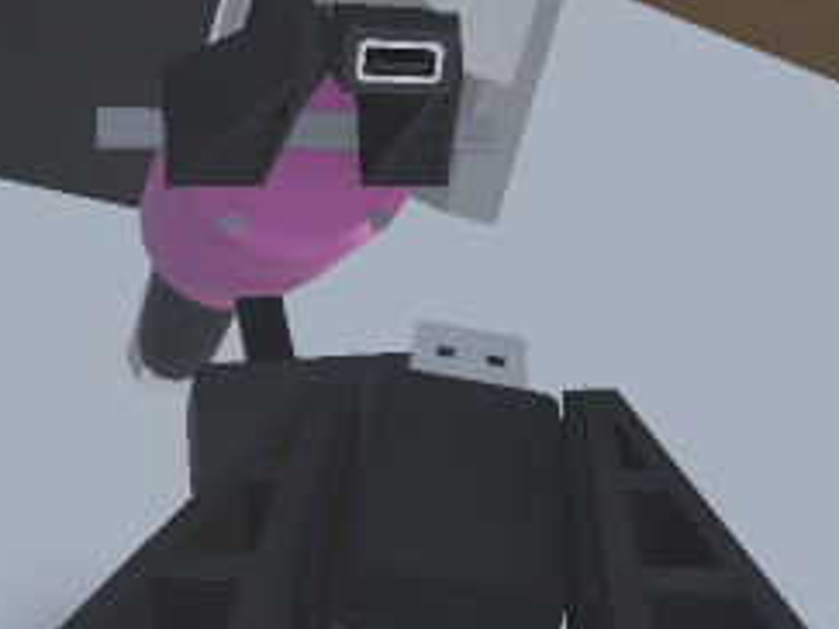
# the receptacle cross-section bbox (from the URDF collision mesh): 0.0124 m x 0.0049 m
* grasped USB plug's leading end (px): [468, 345]
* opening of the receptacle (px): [400, 62]
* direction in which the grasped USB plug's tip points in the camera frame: [0.03, -0.40, 0.91]
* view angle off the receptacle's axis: 25°
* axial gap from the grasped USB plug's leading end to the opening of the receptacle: 70.5 mm
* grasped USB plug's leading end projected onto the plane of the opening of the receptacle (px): [334, 107]

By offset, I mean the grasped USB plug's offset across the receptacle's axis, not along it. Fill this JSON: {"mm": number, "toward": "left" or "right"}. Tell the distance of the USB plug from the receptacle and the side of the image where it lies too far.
{"mm": 11.5, "toward": "left"}

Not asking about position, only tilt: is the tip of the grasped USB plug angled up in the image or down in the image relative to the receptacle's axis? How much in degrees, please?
down, 3°

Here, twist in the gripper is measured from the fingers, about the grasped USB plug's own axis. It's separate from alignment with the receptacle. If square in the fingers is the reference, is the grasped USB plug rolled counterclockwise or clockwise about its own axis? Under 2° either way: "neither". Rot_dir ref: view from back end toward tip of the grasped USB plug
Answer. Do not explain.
clockwise

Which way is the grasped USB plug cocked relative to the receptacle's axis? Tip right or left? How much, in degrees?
right, 20°

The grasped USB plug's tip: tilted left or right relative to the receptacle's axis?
right

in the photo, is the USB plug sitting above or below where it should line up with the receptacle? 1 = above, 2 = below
2

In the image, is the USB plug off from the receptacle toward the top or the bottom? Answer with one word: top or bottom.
bottom
